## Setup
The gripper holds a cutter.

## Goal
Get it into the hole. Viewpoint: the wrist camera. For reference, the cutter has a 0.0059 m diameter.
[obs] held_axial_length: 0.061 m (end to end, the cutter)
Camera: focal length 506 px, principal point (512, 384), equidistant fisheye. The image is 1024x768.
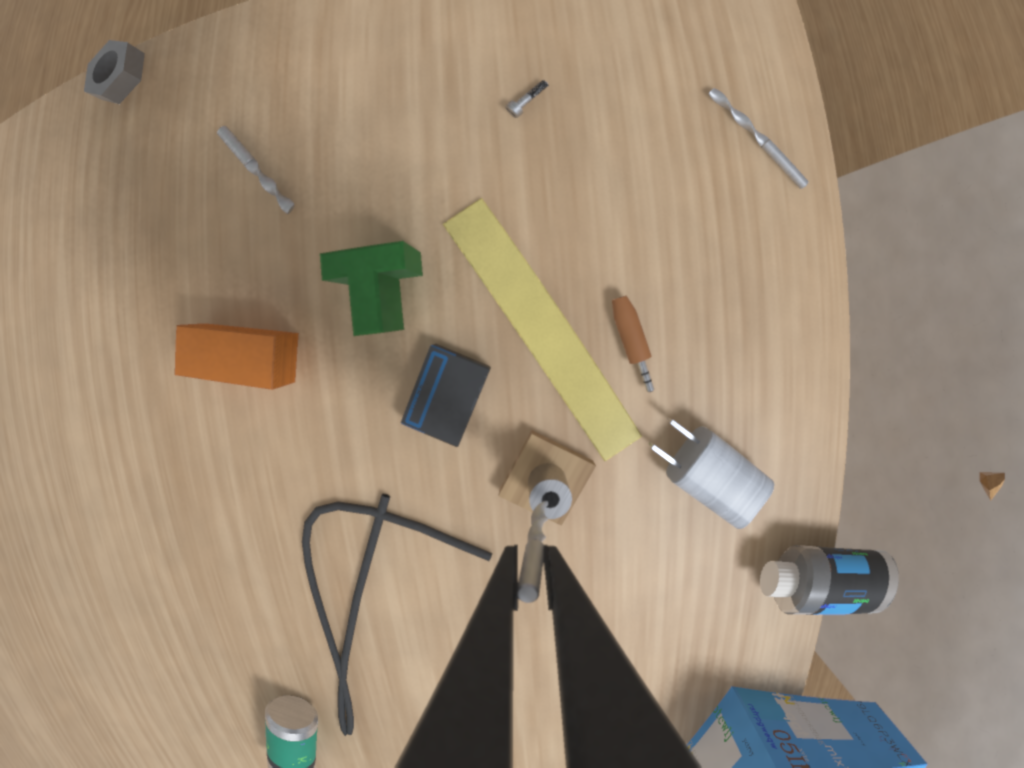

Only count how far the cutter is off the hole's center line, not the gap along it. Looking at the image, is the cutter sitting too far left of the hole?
Yes
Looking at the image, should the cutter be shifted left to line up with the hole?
No
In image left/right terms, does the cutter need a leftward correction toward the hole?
No
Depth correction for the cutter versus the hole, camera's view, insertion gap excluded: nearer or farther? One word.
farther
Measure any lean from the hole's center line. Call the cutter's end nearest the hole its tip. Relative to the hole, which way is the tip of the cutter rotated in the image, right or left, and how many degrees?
Right, 6 degrees
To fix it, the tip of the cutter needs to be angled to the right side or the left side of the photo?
It needs to be angled to the left side.
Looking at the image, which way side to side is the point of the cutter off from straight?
Right
